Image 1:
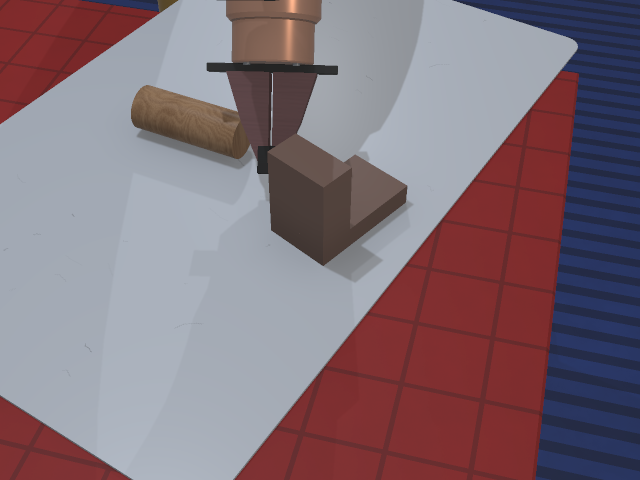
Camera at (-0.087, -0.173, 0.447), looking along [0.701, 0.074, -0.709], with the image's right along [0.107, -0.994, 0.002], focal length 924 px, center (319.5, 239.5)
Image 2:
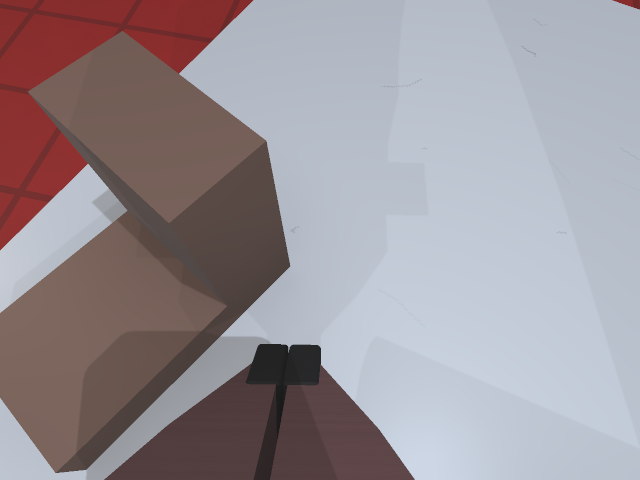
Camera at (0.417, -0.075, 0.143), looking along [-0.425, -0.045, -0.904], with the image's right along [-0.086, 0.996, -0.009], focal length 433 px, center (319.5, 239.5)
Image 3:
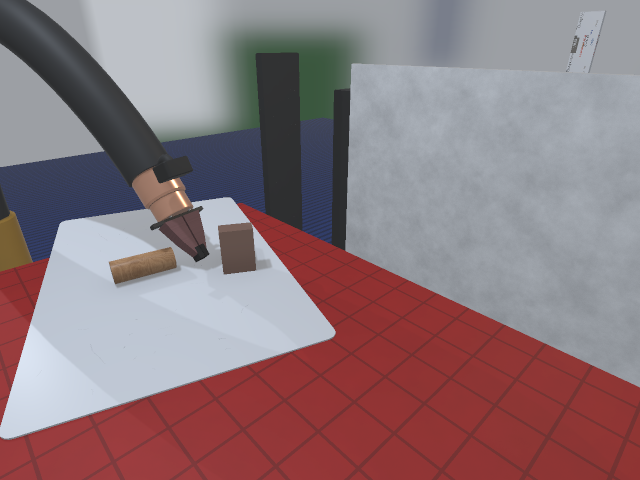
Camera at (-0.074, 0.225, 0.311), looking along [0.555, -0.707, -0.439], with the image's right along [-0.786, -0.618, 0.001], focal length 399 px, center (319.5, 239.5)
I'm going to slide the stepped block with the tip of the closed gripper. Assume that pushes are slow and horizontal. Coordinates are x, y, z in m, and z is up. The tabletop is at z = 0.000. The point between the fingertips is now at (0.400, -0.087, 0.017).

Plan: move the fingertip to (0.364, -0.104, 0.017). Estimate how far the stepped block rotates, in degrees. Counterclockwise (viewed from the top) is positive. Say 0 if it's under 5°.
21
